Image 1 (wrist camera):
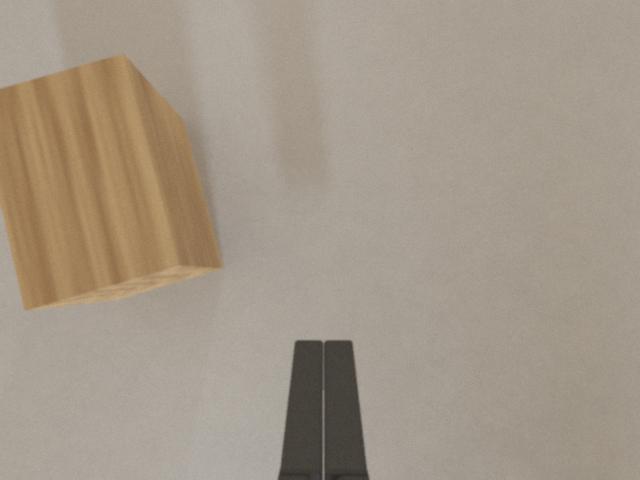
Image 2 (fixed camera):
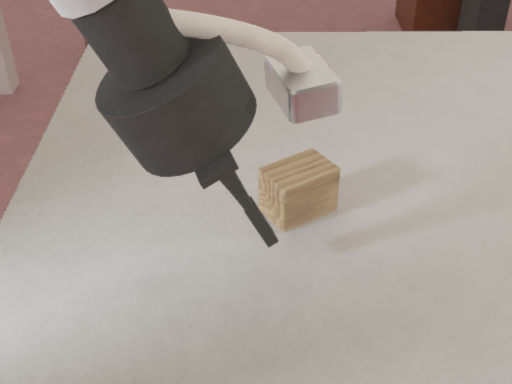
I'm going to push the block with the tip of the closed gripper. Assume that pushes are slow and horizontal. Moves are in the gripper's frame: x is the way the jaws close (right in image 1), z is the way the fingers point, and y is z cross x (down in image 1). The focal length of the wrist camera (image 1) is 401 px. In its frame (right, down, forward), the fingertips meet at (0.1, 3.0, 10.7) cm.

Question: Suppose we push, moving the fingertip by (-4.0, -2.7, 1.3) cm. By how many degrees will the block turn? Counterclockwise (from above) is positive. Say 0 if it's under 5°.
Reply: 0

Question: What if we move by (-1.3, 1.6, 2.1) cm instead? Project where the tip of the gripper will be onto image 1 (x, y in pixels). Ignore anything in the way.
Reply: (282, 353)

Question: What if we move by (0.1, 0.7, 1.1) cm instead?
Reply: (326, 349)

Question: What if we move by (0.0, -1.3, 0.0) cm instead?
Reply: (323, 311)

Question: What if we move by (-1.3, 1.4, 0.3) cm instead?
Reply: (276, 388)

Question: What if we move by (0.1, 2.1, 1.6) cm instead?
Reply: (326, 375)
